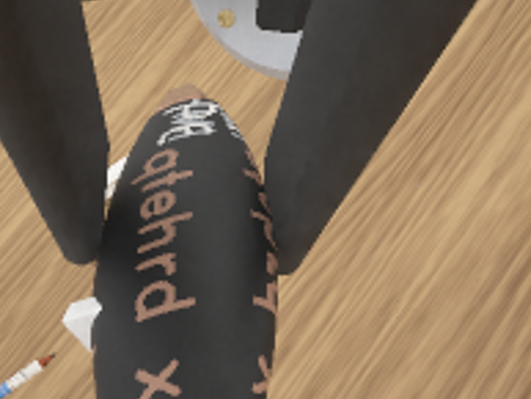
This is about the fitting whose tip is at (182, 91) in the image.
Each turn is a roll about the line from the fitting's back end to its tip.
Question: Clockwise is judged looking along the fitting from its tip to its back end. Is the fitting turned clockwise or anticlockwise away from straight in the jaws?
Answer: clockwise

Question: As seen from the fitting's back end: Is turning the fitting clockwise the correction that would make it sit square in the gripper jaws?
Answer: yes
